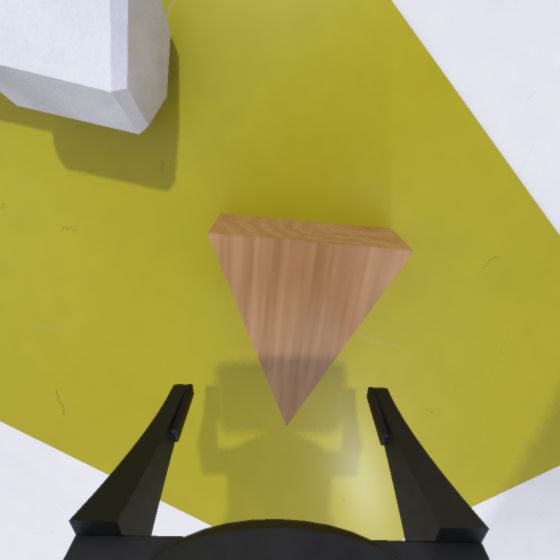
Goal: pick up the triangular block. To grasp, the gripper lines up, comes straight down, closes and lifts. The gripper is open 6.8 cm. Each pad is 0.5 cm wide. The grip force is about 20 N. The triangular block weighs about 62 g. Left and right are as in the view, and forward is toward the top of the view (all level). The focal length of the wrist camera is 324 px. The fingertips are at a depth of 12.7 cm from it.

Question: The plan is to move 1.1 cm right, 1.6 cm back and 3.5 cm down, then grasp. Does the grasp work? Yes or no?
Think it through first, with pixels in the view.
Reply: Open fingertips: (235, 362) and (368, 364)
Their height above the table: 1.1 cm
Way in: clear.
The fingers overlap it by 1.6 cm from their tips.
Width at the pads: 2.2 cm
Once gripped, the pads press on it about 20° from head-on.
Weight: about 62 g
Center of mass: (299, 300), 3.8 cm horizontally from the middle of where it's gripped
The pads can hold that.
Answer: Yes
